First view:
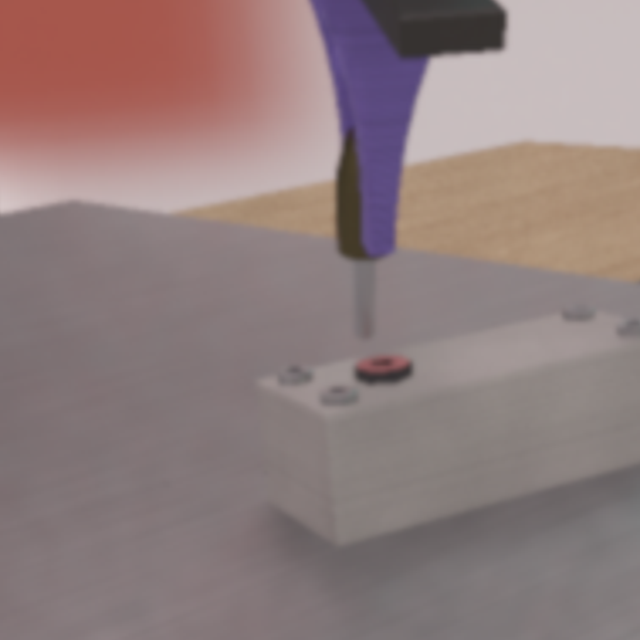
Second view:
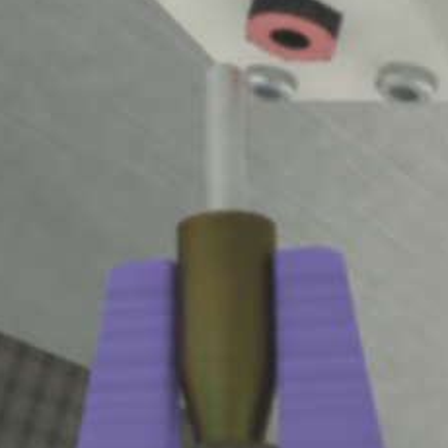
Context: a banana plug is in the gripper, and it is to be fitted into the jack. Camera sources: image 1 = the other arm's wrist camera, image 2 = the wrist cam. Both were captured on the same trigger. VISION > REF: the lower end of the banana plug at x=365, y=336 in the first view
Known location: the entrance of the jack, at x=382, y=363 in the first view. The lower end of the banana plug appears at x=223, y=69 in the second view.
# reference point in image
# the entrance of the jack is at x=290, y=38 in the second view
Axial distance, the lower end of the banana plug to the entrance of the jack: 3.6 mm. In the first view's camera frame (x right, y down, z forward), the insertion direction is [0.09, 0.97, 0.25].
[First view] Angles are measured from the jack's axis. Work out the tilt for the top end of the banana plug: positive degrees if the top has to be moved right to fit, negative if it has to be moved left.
-4°

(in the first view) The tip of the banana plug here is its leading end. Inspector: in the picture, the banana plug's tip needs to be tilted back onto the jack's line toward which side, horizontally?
Right

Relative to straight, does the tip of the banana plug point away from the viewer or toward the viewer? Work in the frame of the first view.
away

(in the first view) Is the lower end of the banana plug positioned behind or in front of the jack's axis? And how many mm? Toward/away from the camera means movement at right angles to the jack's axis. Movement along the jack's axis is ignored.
6 mm behind

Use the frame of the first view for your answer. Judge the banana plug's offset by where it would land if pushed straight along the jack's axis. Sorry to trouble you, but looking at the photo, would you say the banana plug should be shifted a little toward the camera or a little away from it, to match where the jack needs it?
toward

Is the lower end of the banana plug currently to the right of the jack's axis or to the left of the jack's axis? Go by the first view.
left

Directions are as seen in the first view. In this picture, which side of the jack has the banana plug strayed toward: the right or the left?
It has strayed toward the left.
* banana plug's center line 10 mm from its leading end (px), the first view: x=364, y=288
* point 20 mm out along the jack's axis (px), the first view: x=373, y=253
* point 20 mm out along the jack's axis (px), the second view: x=240, y=219
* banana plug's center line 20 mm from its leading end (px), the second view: x=226, y=247
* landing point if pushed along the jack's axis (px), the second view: x=232, y=38
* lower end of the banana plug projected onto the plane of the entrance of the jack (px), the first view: x=366, y=355

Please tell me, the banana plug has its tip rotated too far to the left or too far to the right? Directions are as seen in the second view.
Too far to the left.

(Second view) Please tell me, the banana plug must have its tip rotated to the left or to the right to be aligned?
To the right.

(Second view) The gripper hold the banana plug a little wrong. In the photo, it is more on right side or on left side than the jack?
Left side

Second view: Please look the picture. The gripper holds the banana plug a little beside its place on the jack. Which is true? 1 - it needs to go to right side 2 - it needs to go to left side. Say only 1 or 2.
1
